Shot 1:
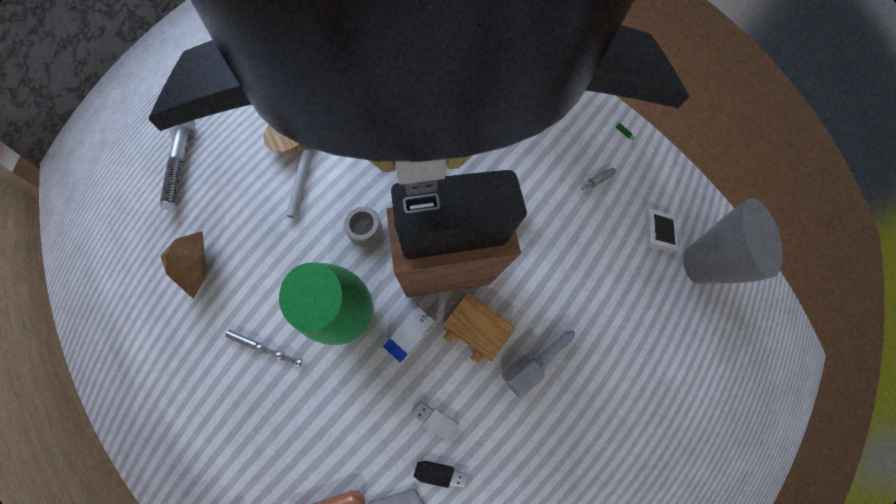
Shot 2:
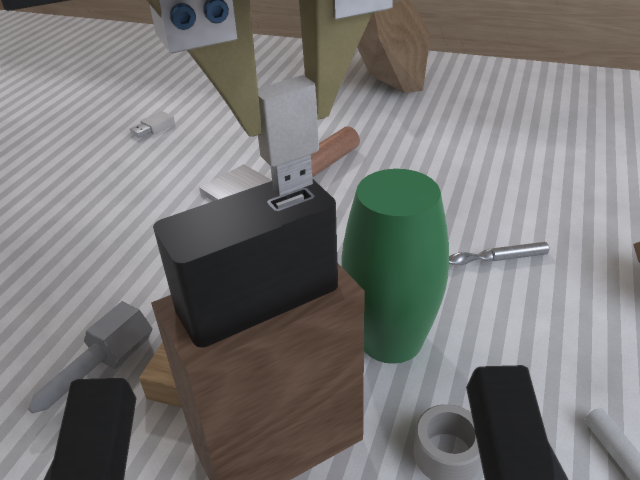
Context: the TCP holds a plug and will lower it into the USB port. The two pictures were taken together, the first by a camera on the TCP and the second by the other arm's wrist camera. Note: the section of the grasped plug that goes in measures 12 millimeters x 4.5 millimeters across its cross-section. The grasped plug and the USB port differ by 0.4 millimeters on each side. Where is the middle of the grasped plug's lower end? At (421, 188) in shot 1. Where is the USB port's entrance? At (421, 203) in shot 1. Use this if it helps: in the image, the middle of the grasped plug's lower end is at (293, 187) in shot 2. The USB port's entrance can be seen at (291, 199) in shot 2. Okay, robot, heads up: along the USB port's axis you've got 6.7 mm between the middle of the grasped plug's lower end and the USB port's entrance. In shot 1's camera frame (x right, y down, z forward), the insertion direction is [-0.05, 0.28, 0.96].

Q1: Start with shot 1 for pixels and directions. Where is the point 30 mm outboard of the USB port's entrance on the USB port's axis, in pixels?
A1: (419, 164)

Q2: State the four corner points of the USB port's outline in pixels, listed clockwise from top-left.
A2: (405, 199), (435, 195), (437, 206), (406, 211)

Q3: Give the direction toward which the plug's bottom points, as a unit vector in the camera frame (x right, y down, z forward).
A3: [-0.07, 0.28, 0.96]

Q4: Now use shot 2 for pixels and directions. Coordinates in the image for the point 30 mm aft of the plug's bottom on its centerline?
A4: (285, 99)

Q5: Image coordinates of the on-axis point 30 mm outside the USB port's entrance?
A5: (283, 115)

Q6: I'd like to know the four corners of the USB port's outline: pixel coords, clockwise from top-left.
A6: (269, 201), (304, 189), (312, 196), (277, 209)

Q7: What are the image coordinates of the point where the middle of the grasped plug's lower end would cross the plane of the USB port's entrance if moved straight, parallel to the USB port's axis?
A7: (294, 204)

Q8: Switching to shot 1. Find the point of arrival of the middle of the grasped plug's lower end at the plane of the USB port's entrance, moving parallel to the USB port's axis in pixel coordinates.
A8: (421, 195)

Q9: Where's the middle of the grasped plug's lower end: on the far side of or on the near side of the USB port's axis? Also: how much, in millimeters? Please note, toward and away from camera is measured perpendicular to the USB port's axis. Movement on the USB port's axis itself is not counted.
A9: far side, 3.3 mm

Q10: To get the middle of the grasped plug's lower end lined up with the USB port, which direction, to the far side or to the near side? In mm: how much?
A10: near side, 3.3 mm

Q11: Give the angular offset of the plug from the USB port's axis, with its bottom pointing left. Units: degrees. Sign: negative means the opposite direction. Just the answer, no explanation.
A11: +1

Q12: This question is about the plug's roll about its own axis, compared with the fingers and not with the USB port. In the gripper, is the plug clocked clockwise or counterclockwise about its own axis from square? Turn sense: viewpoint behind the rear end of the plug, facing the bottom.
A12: counterclockwise

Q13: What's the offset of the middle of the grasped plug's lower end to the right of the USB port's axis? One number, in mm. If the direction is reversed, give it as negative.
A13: +0.2
